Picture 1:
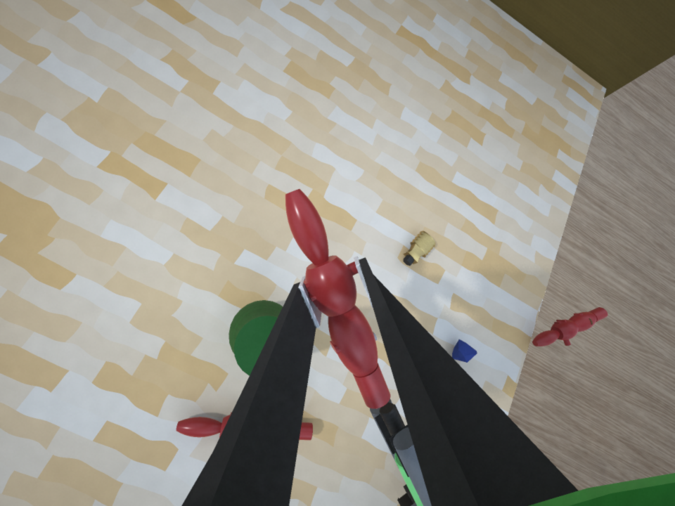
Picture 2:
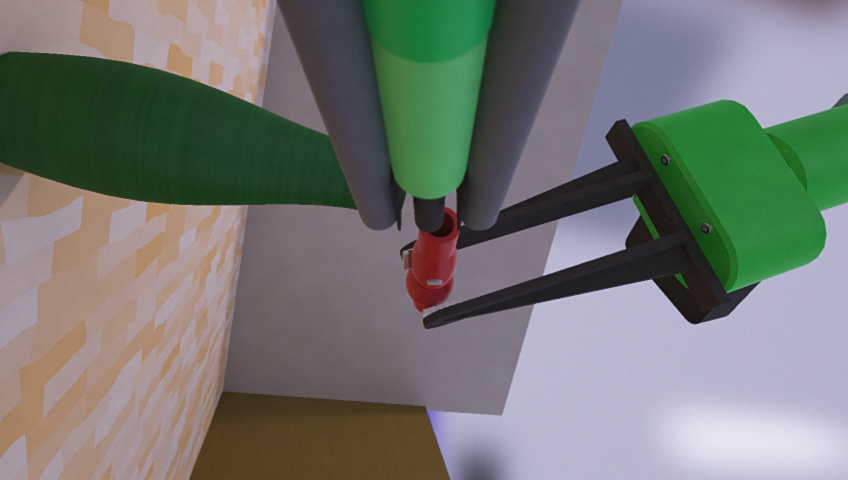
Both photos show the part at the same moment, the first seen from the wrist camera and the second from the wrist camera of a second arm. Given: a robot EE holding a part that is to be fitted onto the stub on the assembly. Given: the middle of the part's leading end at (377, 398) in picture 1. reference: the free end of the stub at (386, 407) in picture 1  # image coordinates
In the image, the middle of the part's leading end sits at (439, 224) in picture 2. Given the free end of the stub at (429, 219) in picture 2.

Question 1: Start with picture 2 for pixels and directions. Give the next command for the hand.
Swing the part's tail end 3° right and 3° away from the camera, pivoting on its leading end. Move the part 3.2 mm left and 2.6 mm towards the camera. Then slide it straight on.
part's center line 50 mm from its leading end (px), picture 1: (339, 306)
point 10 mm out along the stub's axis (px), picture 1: (379, 392)
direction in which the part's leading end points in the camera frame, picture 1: [0.36, 0.91, 0.19]
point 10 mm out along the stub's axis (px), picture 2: (429, 231)
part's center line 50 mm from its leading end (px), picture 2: (431, 274)
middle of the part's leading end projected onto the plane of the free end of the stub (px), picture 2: (440, 211)
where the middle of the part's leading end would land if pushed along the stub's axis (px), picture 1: (385, 414)

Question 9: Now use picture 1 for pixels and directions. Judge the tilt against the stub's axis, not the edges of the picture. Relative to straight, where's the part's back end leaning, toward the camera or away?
It's leaning away from the camera.

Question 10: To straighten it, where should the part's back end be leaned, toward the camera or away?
It should be leaned toward the camera.
